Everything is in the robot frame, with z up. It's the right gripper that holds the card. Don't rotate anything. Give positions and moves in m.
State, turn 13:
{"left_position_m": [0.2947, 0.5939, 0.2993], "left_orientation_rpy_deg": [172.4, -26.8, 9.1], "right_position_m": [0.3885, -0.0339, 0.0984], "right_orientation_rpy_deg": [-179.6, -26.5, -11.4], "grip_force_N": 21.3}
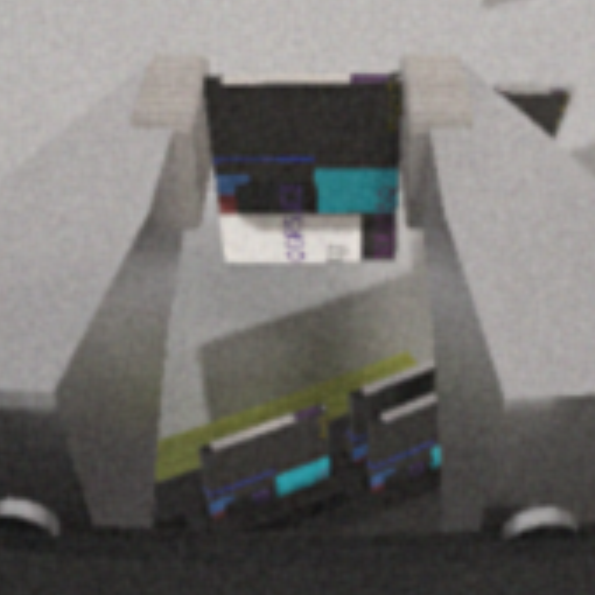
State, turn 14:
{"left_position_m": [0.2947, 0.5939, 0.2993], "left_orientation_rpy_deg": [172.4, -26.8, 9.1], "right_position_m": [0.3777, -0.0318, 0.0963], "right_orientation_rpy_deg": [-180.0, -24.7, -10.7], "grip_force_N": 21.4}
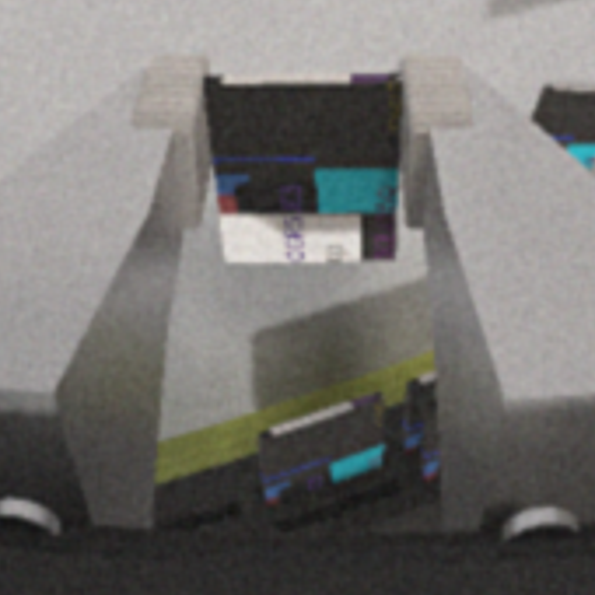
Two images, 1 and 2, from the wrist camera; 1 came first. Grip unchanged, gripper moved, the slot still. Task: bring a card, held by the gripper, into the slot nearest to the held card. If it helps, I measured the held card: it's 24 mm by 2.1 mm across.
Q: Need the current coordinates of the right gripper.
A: [0.3777, -0.0318, 0.0963]

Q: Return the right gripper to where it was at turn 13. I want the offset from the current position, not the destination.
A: [0.0108, -0.0021, 0.0021]
